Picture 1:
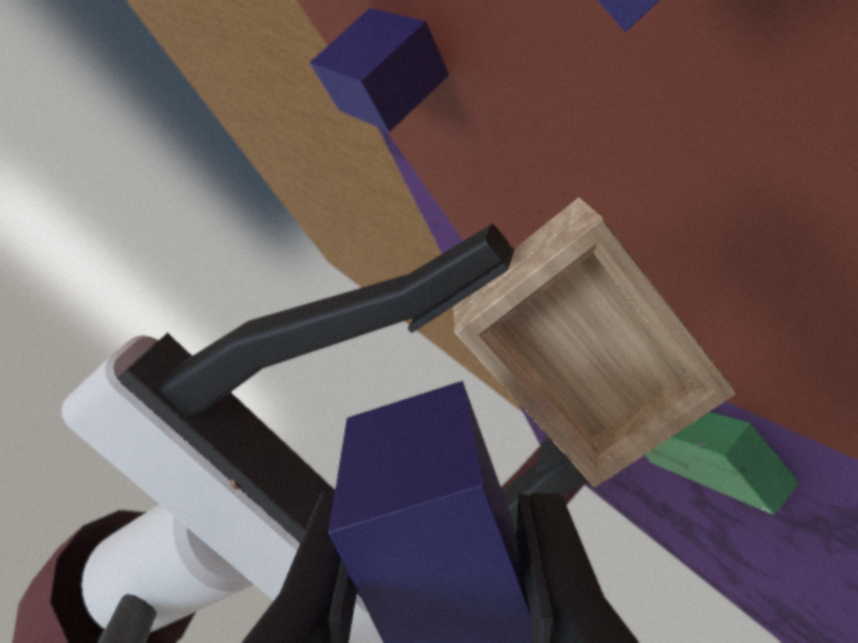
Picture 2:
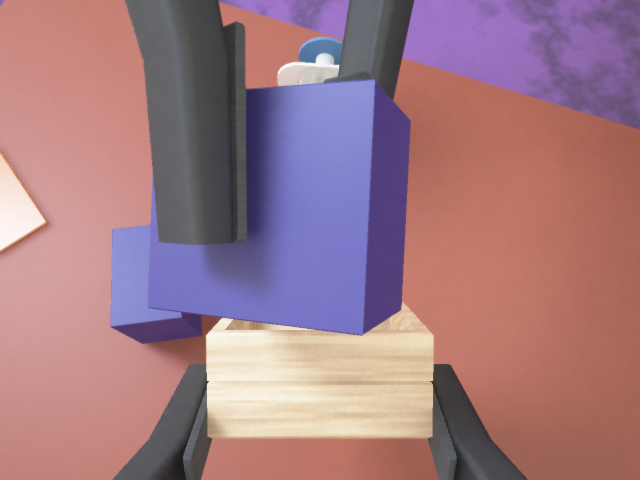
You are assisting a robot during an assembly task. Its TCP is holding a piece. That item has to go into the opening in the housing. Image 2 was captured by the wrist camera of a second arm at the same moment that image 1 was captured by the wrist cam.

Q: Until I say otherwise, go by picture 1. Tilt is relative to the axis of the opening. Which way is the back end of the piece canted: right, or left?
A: It's canted right.

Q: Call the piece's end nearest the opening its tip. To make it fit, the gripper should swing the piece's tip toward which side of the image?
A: Right

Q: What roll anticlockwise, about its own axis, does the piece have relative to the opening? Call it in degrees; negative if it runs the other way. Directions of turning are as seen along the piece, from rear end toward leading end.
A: -21.9

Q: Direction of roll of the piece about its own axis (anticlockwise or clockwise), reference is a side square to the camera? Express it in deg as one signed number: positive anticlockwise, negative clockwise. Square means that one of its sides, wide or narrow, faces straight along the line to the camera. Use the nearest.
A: +14.8

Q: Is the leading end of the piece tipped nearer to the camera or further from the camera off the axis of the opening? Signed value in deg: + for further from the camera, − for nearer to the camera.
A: -1.4

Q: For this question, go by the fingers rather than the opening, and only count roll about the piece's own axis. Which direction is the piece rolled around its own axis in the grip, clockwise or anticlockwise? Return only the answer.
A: anticlockwise

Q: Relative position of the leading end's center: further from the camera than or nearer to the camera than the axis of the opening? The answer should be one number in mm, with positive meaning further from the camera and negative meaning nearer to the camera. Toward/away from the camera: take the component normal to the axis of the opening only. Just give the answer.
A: +12.0
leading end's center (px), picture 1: (433, 472)
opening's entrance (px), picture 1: (598, 363)
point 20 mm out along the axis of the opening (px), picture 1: (623, 409)
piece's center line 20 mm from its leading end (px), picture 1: (438, 536)
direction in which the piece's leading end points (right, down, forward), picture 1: [-0.04, -0.36, 0.93]
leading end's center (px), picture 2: (281, 309)
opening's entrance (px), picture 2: (320, 315)
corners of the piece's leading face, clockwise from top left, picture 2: (147, 308), (228, 292), (401, 310), (362, 336)
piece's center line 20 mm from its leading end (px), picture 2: (286, 194)
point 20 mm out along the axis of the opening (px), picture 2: (320, 237)
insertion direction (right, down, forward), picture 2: [0.00, 1.00, 0.06]
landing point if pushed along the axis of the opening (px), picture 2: (281, 364)
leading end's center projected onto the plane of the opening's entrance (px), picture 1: (434, 447)

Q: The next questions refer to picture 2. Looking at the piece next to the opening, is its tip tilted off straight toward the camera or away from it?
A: Its tip is tilted off toward the camera.

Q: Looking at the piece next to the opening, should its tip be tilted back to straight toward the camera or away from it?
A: Its tip should be tilted back away from the camera.
